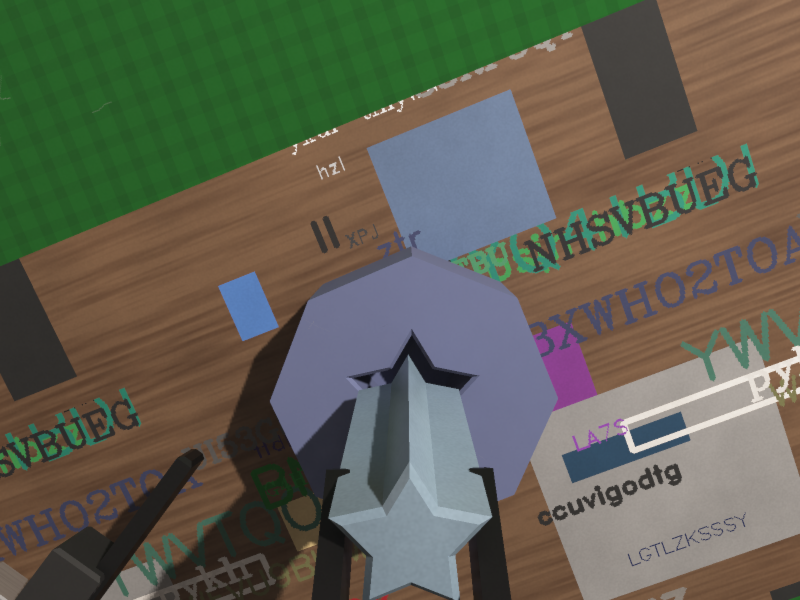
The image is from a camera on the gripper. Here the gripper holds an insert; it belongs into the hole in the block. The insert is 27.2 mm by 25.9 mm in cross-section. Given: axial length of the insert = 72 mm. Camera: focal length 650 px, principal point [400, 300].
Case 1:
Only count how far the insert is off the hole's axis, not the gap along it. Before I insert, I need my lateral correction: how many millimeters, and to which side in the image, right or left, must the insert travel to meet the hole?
1.0 mm, right
